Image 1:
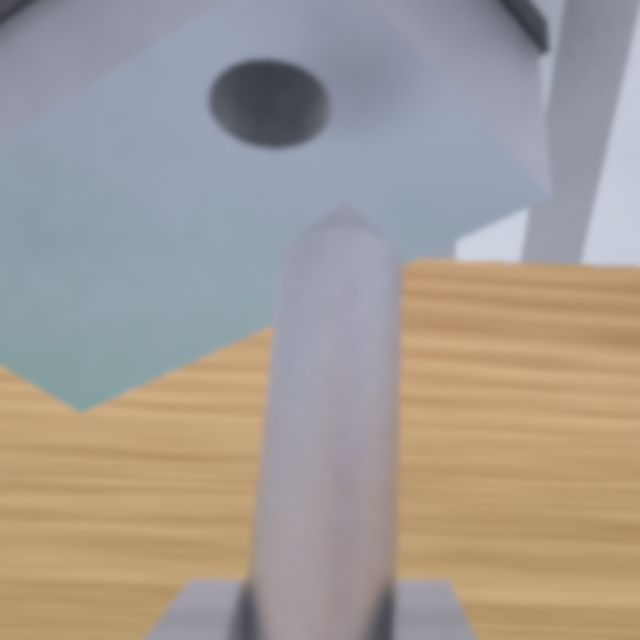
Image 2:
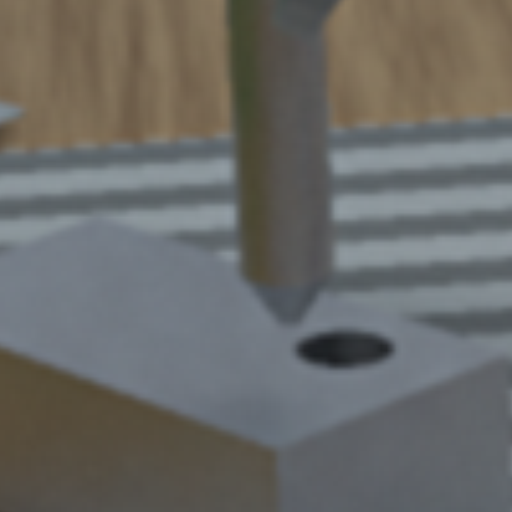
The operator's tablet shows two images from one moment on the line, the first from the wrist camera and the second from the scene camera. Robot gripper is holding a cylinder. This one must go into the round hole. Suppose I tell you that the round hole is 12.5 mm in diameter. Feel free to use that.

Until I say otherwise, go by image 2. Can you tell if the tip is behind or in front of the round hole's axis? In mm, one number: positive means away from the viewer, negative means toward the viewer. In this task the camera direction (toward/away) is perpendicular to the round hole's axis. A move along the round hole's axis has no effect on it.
-9
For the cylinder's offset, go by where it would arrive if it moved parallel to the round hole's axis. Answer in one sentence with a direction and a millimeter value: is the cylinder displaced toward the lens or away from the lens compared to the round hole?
It is displaced 9 mm toward the lens.
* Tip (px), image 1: (344, 213)
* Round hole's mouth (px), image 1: (270, 105)
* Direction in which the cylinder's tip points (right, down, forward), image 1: [0.00, -0.75, 0.66]
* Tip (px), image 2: (289, 321)
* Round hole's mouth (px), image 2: (344, 349)
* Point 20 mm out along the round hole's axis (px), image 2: (338, 203)
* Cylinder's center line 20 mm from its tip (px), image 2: (282, 174)
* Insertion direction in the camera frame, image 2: [0.11, 0.95, 0.31]
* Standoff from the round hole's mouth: 8 mm
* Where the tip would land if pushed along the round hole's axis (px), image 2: (291, 376)
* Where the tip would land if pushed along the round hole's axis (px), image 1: (347, 160)
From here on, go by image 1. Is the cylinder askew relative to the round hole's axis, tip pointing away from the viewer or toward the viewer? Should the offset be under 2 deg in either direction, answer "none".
none
